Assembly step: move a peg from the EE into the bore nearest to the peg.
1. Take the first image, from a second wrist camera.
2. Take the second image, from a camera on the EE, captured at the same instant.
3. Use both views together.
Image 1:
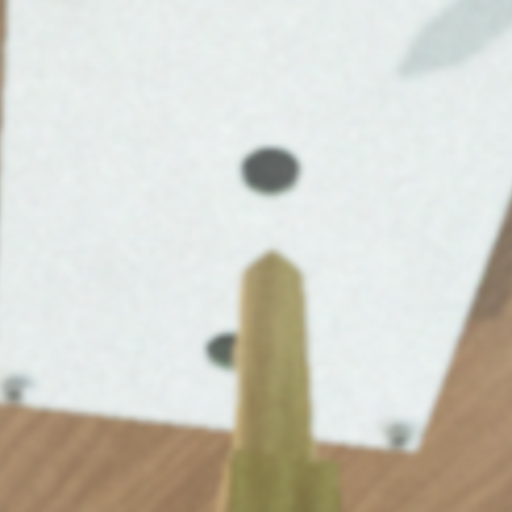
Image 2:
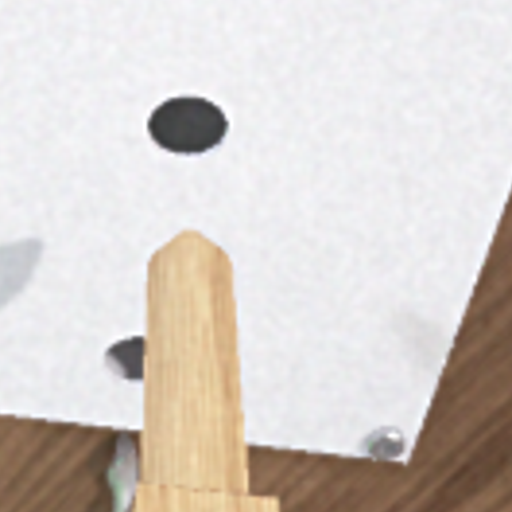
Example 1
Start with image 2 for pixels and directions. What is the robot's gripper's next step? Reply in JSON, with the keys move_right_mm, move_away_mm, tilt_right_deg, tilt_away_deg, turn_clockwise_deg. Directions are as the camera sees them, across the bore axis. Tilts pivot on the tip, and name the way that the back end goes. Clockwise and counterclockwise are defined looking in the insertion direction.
{"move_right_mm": 0.0, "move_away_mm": -0.2, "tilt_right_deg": 0, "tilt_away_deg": 0, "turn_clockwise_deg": 0}
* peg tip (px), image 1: (272, 254)
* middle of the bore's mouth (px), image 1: (270, 171)
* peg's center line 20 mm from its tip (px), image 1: (273, 345)
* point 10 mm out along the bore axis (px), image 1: (271, 205)
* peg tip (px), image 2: (189, 236)
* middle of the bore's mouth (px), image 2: (187, 129)
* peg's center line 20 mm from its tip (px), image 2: (191, 352)
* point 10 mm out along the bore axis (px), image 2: (188, 171)
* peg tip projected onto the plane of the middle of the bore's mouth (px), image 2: (187, 130)
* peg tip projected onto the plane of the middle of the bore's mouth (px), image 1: (270, 170)
